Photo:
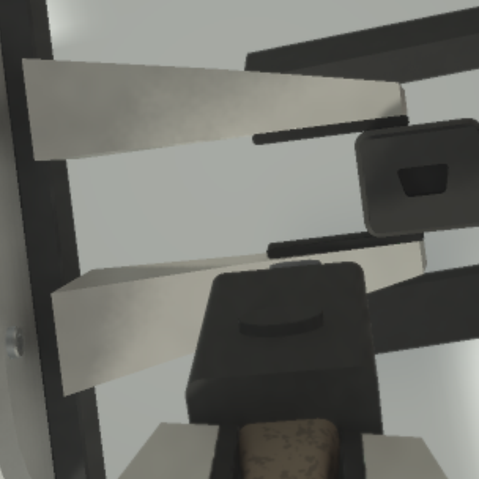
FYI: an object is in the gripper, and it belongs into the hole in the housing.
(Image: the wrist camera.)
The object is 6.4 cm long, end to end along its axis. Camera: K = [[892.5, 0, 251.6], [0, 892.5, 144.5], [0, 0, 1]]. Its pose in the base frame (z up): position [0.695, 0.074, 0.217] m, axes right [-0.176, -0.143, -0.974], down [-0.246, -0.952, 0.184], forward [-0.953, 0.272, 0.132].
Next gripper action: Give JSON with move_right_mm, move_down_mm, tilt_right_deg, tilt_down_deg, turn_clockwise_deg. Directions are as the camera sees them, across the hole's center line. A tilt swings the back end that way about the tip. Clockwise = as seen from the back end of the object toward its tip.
{"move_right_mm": 18.5, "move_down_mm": -12.7, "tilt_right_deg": -6, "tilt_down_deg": -14, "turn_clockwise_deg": -2}
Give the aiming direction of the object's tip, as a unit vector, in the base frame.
[-0.87, 0.49, 0.02]
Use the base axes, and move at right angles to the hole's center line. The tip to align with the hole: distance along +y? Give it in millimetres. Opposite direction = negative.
9
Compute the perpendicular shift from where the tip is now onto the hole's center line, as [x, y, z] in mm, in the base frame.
[3.2, 8.5, -20.5]
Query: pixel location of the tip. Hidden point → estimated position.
[296, 269]
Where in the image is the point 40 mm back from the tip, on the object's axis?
[290, 419]
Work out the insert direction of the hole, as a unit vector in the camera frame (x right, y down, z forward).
[0.18, -0.01, 0.98]
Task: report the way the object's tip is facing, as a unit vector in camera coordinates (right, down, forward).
[0.06, -0.25, 0.97]
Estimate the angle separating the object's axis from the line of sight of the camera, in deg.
22°
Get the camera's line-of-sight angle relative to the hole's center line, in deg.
3°
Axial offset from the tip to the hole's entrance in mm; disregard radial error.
Can't tell exactly from nearly end-on: about 0 to 13 mm. A side view would settle it.
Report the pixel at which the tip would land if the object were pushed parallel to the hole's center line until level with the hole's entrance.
[304, 260]
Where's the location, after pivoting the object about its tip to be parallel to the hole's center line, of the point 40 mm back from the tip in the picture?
[247, 327]
